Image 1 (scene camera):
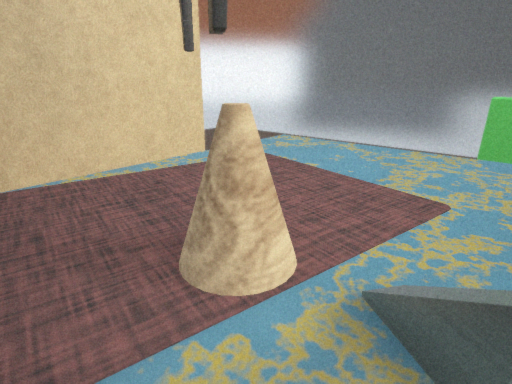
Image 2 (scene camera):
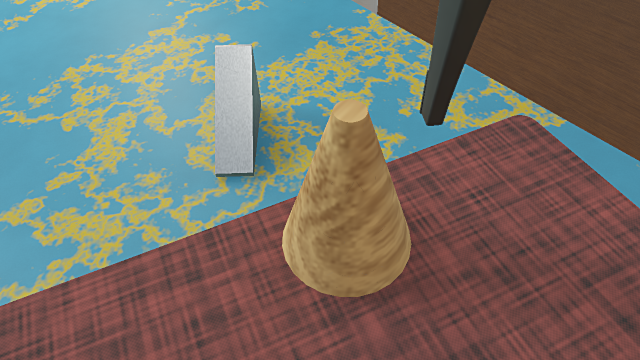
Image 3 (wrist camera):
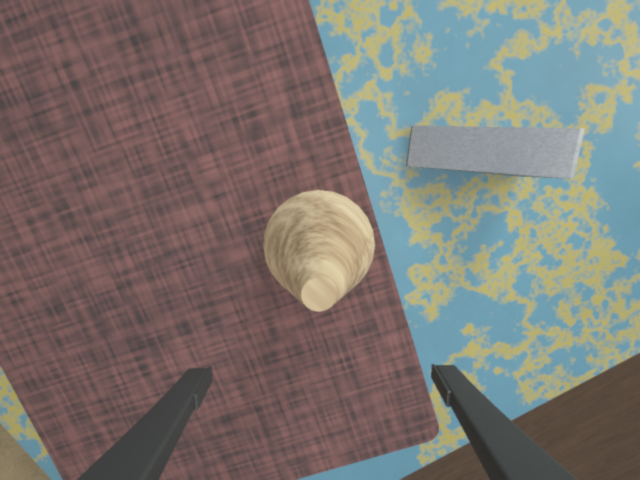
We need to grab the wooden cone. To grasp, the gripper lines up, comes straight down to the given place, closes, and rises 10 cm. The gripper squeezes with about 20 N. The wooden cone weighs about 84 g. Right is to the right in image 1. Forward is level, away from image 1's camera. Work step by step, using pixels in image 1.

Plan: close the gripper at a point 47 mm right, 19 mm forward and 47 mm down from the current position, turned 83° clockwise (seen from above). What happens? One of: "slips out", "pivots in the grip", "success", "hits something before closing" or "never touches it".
Open fingertips: (234, 144) and (342, 135)
Their height above the table: 69 mm
Way in: a finger hits the wooden cone at (231, 104).
Answer: hits something before closing
